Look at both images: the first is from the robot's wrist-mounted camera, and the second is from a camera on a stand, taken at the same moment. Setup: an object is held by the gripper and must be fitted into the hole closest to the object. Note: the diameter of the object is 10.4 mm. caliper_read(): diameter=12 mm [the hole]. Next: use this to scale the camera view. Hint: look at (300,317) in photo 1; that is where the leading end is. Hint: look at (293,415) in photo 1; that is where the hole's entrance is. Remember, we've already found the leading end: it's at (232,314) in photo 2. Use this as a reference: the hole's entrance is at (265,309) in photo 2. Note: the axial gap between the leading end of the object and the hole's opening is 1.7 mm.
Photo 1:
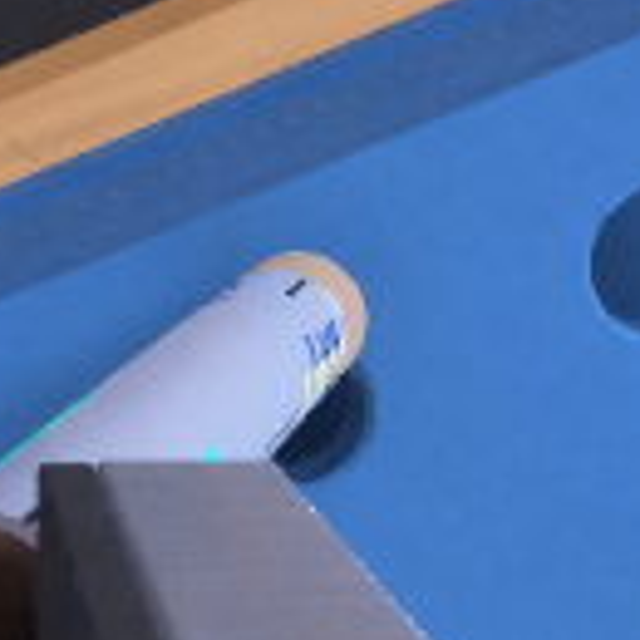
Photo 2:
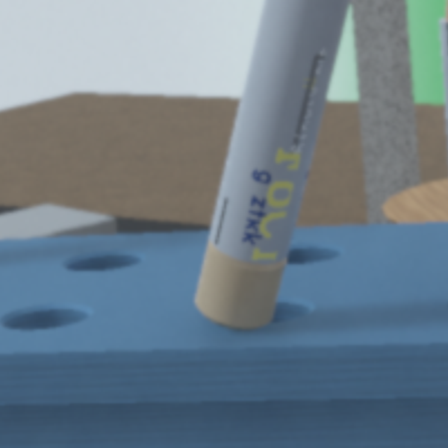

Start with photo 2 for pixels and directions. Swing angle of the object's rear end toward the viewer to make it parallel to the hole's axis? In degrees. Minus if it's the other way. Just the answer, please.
-13
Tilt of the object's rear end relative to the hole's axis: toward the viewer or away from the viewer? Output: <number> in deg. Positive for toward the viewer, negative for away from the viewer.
13
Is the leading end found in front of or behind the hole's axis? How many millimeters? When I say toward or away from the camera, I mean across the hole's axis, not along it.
in front, 6.7 mm
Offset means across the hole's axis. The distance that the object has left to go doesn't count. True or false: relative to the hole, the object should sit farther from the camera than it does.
True
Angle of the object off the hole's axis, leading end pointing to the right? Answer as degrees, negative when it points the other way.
-17
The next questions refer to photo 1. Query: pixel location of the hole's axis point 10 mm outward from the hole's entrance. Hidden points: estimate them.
(317,447)
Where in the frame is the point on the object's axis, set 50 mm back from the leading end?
(140,467)
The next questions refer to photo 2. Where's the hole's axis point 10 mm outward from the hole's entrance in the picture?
(259,237)
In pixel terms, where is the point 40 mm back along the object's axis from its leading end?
(299,32)
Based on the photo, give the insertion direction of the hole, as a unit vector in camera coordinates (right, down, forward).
[0.09, 0.99, 0.14]
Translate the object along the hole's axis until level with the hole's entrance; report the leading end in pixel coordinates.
(233,326)
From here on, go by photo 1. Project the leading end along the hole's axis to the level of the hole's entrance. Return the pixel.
(296,313)
